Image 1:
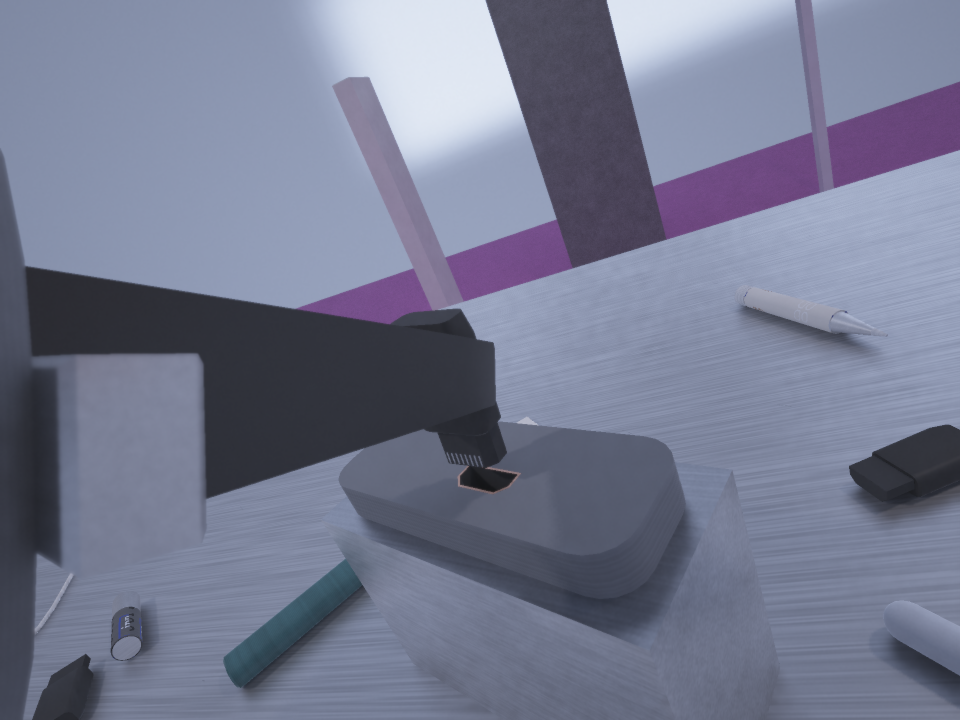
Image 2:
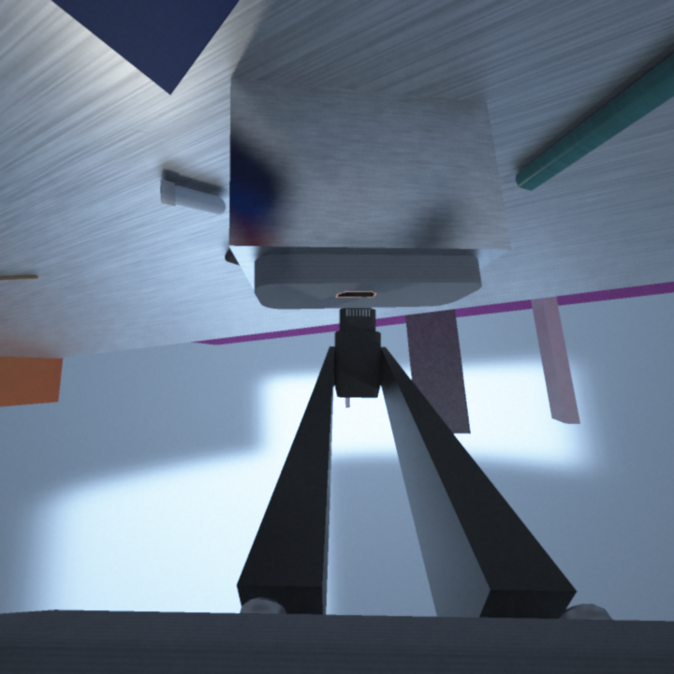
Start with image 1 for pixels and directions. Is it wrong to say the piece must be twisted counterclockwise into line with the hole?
Yes

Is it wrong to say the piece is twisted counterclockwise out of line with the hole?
No

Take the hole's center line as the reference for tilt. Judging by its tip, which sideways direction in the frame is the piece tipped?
Left

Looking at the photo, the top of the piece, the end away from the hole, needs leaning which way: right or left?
left

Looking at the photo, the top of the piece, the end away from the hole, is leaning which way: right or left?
right
